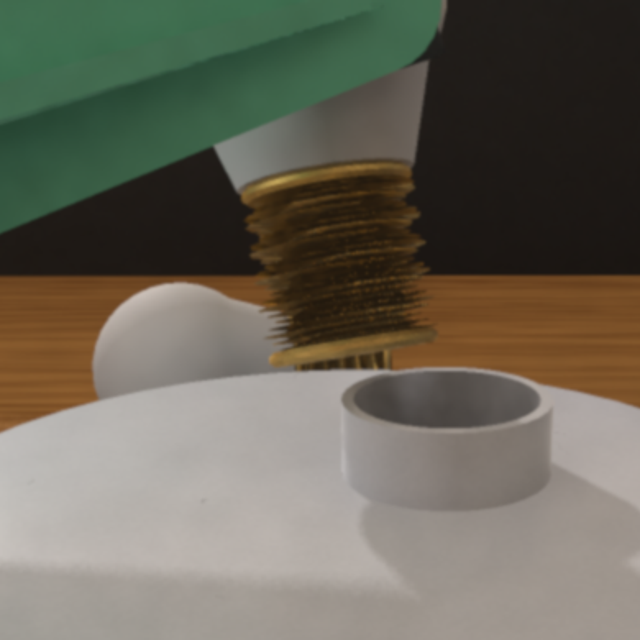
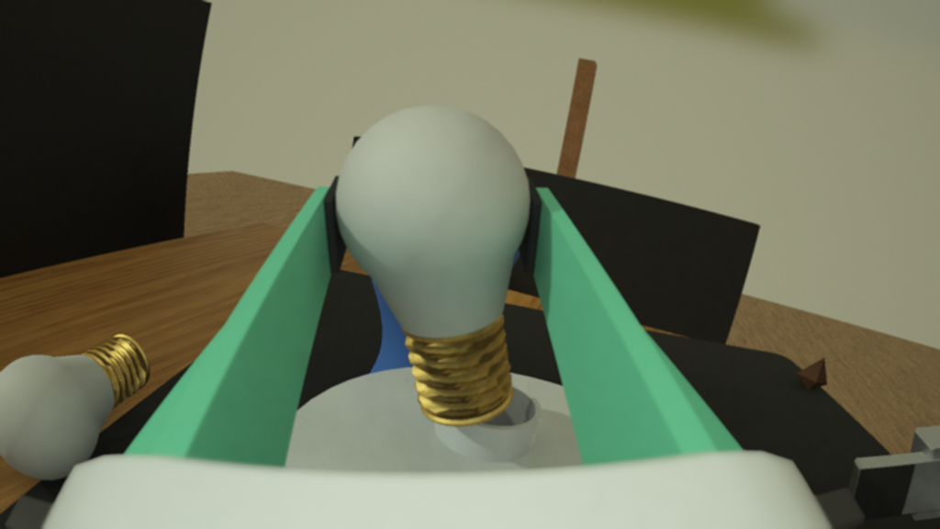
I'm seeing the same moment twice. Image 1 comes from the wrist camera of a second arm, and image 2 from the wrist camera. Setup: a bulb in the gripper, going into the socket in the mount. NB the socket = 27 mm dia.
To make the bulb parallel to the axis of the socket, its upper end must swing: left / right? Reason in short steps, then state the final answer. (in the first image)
Bottom at (355, 354)
30 mm back along its center line: (321, 151)
If it were straight, that would be at (351, 146)
The difference has a component of 33.5 px left
At about 7.03 px/mm, that's 33.5 / 7.03 = 4.8 mm
Its upper end leans asin(4.8 / 30) = 9° that way, so its bottom points right
So: right
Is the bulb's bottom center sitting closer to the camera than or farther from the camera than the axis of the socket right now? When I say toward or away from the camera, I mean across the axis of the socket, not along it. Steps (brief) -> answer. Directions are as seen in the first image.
The first image: bottom at (355, 354), socket at (447, 397)
The second image: bottom at (466, 400), socket at (491, 401)
Let g be the gap along the axis, d the offset away from the first image's camera, and s the offset to the right in the first image
s ≈ -13.3 mm
In the first image it looks 6.2 mm out along the axis: 0.95 g + 0.31 d + 0.01 s = 6.2
In the second image it looks -6.4 mm across the axis (right is positive): -0.99 d + 0.17 s = -6.4
Solving: g = 5.3 mm, d = 4.2 mm
So: farther
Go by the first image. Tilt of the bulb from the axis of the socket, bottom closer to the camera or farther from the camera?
closer
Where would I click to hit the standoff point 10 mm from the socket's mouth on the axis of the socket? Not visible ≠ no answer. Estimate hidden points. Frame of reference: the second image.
(498, 371)
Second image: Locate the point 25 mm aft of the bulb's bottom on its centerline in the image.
(452, 317)
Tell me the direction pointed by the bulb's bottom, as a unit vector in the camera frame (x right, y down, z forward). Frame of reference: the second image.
[0.14, 0.94, 0.31]
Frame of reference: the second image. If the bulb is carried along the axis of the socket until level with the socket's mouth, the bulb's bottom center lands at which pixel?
(463, 417)
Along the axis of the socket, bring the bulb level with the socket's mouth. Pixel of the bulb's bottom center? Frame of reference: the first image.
(355, 388)
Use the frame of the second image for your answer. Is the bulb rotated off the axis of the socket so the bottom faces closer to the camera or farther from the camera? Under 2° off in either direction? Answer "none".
farther
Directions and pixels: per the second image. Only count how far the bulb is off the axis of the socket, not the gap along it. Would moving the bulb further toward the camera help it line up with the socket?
No
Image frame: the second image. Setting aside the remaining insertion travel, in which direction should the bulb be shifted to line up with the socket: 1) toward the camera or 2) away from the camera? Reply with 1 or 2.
2
